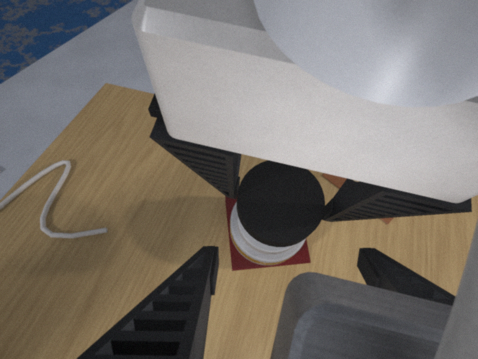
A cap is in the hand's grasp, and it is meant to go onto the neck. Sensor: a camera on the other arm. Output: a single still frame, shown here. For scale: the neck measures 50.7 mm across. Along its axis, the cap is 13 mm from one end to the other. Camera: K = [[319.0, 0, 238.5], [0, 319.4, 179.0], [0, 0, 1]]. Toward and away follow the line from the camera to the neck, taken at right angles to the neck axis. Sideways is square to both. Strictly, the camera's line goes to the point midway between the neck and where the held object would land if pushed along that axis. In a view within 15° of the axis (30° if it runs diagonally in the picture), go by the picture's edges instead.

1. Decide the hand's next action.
It's lined up and straight, so guide it straight on.

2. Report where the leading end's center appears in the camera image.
[277, 205]

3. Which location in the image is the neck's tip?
[271, 217]

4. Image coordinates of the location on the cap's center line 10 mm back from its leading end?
[280, 200]

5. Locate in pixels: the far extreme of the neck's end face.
[285, 189]

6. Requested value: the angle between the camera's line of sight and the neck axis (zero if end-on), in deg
17.5°

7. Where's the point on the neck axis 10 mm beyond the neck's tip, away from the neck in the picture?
[273, 213]

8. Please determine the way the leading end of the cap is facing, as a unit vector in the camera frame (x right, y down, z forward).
[-0.04, 0.38, 0.92]

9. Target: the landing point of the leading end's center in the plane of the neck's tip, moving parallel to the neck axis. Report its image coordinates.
[272, 217]

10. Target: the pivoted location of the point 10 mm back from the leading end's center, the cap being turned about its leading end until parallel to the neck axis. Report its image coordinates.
[280, 200]
